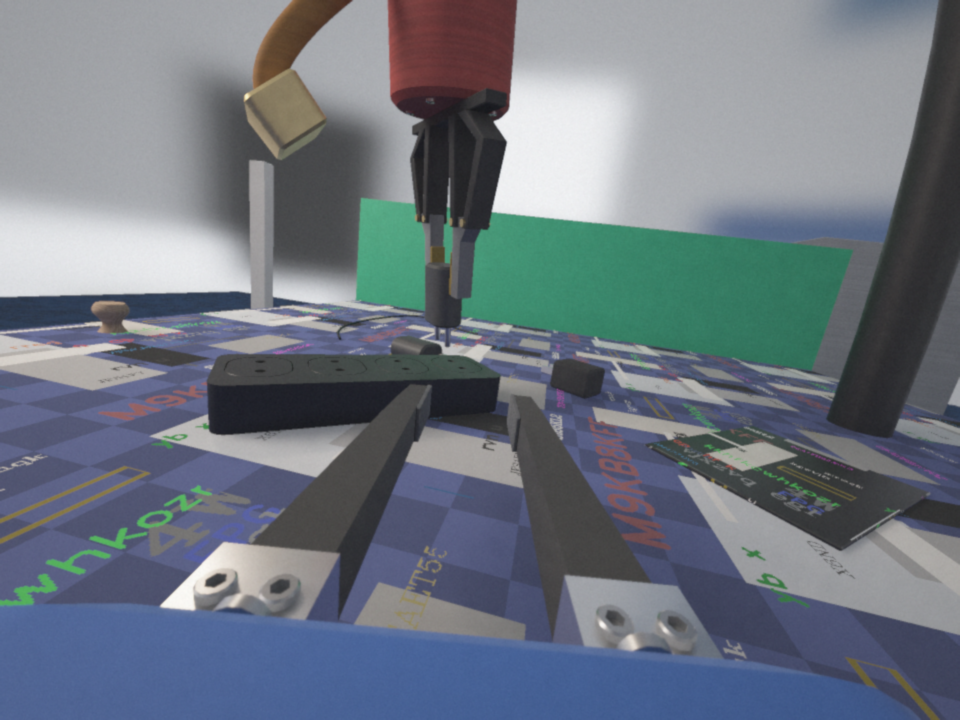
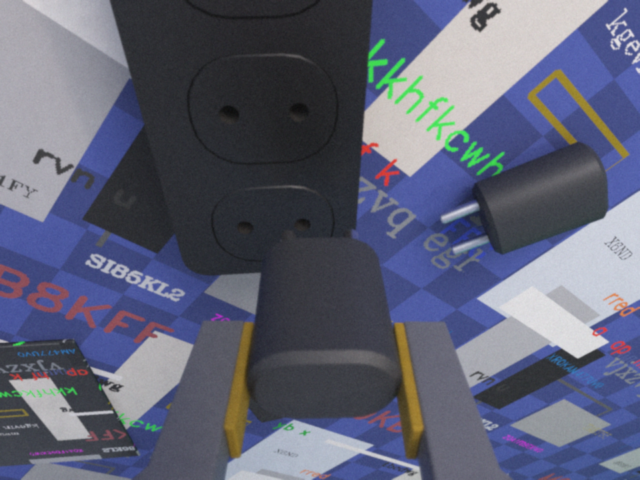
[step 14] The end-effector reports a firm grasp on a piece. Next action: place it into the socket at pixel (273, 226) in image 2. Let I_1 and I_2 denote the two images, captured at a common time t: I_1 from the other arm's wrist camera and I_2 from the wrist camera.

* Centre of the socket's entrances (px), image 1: [456, 364]
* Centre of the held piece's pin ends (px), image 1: [442, 342]
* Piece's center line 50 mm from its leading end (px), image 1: [444, 274]
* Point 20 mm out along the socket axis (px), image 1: [459, 337]
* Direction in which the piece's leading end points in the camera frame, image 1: [-0.06, 0.94, 0.34]
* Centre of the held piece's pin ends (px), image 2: [319, 234]
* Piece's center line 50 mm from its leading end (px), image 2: [324, 367]
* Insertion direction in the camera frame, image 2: [-0.08, -0.67, 0.73]
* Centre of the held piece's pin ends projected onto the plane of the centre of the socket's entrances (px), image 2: [316, 208]
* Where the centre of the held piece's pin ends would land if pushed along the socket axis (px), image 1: [440, 359]
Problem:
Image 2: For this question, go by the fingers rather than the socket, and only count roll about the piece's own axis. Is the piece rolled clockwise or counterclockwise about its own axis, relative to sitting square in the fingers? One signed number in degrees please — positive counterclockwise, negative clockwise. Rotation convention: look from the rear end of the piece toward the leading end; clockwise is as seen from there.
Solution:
0.0
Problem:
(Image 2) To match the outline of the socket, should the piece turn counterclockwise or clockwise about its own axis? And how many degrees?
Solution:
0.0°
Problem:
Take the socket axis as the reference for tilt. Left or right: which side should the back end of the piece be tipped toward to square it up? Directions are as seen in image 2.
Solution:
Right
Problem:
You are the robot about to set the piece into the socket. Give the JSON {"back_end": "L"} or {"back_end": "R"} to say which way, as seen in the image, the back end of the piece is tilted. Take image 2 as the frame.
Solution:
{"back_end": "L"}
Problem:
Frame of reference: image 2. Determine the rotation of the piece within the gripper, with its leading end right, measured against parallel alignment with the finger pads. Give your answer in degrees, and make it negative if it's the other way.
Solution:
-1.6
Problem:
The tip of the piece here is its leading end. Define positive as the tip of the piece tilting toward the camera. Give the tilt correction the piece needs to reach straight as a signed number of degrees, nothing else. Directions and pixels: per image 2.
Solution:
6.6
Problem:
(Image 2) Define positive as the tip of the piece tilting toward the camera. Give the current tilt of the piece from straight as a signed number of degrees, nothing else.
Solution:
-6.6
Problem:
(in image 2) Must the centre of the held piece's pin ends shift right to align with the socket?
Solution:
No
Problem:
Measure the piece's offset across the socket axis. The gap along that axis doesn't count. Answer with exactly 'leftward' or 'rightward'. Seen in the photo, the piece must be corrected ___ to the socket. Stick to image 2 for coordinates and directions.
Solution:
leftward
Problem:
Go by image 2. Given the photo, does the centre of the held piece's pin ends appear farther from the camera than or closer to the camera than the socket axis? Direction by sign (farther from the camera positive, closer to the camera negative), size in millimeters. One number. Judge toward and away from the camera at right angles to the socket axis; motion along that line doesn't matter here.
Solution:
-6.2
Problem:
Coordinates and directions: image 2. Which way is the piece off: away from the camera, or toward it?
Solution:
toward
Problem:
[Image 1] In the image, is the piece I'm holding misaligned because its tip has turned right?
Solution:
Yes
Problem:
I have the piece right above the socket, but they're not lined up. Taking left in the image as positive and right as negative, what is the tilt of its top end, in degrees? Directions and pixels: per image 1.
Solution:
4.3°
